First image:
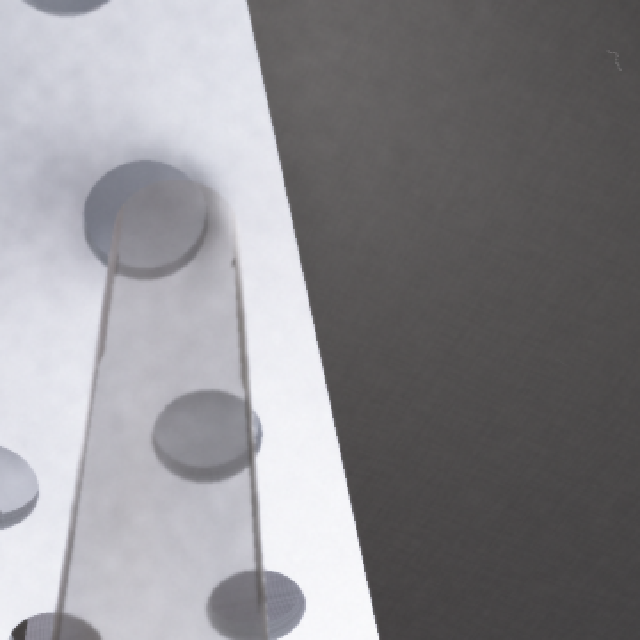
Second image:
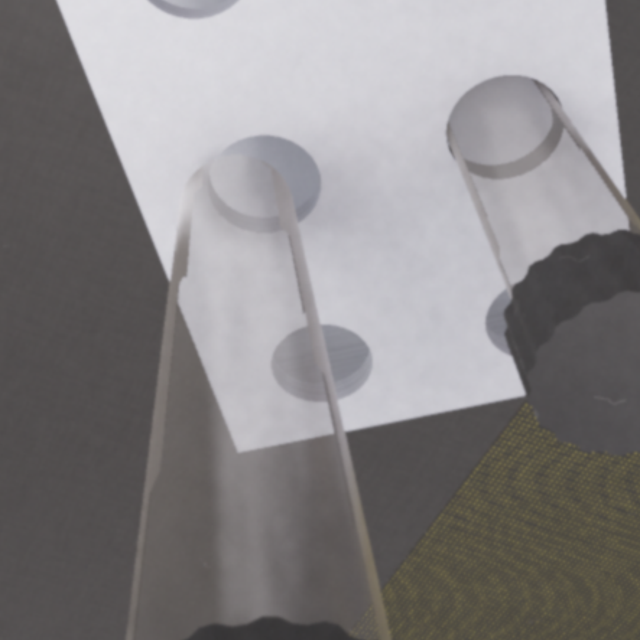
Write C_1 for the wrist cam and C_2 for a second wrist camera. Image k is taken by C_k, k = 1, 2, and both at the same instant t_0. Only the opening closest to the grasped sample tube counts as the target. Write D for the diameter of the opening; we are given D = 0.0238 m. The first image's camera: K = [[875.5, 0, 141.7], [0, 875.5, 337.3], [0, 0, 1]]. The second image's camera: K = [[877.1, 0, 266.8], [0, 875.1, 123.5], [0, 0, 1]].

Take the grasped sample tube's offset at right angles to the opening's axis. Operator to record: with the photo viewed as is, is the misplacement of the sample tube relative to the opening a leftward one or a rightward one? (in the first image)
Rightward
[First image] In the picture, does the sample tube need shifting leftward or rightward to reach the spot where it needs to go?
It needs shifting leftward.
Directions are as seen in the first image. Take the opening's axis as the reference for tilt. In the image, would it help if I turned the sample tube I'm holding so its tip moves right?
No
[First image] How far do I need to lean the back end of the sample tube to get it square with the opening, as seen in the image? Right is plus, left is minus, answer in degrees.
3.6°
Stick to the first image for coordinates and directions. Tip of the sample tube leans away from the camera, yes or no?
No
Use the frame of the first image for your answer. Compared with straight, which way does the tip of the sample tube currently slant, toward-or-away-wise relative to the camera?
Toward the camera
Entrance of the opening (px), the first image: (145, 222)
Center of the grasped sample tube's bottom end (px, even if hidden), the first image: (176, 233)
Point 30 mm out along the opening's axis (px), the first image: (145, 286)
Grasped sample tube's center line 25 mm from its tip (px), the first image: (173, 315)
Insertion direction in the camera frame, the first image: [0.00, -0.45, 0.89]
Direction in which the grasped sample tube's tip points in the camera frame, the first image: [0.05, -0.61, 0.79]
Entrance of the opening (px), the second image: (264, 185)
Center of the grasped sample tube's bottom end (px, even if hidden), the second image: (236, 207)
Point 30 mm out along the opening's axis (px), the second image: (264, 271)
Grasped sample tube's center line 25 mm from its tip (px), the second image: (238, 259)
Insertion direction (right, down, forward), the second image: [0.00, -0.45, 0.89]
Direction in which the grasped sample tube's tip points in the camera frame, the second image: [-0.05, -0.27, 0.96]
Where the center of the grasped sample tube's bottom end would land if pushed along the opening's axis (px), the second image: (237, 187)
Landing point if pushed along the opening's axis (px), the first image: (175, 219)
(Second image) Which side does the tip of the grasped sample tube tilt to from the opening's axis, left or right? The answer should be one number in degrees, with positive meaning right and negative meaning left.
-2.6
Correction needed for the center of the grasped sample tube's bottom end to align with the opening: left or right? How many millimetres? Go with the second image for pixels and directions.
5.6 mm right
